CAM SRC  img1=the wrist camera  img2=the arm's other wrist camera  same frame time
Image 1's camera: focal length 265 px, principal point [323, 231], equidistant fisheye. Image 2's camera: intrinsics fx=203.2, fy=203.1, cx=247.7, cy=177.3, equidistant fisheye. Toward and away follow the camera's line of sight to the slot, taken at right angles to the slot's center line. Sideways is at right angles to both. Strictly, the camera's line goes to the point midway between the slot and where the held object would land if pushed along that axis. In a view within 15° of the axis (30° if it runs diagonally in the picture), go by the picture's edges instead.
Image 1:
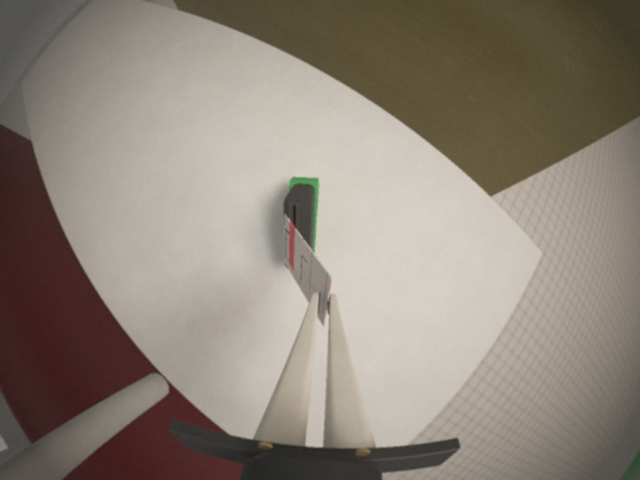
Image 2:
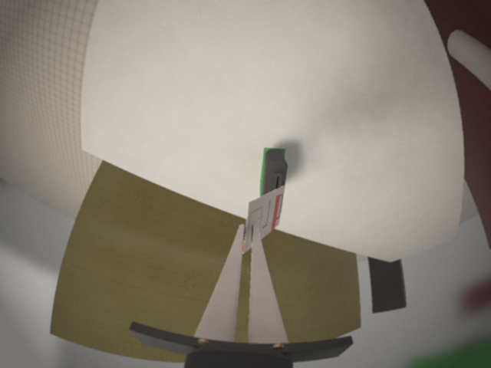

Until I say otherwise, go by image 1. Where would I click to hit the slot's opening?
[294, 231]
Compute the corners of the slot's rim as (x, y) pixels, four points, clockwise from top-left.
[293, 205], [295, 205], [295, 255], [293, 255]
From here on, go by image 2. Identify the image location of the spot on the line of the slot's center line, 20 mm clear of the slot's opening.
[277, 202]
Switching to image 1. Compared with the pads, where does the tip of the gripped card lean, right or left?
left
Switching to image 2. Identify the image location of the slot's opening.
[276, 195]
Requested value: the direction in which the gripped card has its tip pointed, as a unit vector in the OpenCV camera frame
[0.53, -0.15, 0.84]
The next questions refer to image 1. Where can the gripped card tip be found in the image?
[284, 239]
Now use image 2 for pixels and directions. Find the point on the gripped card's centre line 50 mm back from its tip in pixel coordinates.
[263, 217]
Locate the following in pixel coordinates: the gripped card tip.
[281, 205]
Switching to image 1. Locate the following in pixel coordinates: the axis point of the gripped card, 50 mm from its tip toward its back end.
[306, 273]
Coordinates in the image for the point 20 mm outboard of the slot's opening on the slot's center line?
[291, 239]
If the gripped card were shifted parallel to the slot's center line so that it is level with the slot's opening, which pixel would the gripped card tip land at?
[288, 229]
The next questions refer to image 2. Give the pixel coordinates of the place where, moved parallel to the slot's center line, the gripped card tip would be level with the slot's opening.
[280, 196]
